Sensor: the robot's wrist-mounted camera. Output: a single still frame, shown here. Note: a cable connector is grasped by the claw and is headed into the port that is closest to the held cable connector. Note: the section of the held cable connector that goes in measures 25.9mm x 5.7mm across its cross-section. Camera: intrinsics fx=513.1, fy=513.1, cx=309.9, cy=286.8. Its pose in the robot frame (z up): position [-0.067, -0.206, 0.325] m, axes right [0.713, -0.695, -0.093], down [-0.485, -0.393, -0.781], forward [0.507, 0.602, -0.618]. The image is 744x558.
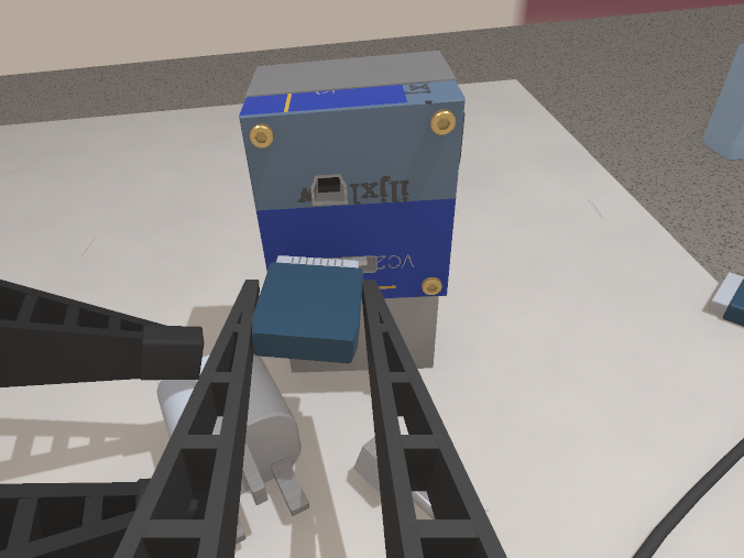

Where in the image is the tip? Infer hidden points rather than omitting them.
(318, 265)

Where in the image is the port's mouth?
(334, 266)

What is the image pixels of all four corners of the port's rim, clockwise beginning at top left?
(293, 260), (375, 256), (375, 271), (295, 275)

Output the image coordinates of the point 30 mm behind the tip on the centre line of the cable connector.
(306, 325)

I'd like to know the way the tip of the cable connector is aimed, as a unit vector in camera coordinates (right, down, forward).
[0.11, -0.58, 0.81]

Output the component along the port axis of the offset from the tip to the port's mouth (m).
0.0021 m

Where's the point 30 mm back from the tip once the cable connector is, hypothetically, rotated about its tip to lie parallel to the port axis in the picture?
(314, 329)

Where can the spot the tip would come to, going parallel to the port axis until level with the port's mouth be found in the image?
(318, 261)

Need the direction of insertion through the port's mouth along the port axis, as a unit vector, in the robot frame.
[0.73, 0.69, 0.00]

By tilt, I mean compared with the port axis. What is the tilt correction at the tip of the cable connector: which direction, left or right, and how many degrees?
Left, 4°

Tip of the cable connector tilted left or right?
Right

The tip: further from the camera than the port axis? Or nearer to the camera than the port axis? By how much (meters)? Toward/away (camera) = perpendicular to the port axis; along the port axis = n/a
Nearer, 0.0018 m

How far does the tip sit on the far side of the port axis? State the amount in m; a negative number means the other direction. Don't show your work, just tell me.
-0.0018

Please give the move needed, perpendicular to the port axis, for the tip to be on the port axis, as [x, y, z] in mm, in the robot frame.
[3.6, -3.8, -2.3]

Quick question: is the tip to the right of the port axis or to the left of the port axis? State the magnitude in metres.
Left, 0.0054 m

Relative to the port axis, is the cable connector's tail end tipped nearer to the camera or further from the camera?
Nearer

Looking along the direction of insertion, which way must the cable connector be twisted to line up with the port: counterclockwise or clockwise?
counterclockwise

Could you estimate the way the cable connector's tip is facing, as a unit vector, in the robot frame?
[0.77, 0.63, -0.05]

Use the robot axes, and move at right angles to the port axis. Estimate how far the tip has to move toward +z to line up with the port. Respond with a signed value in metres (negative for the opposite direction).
-0.0023
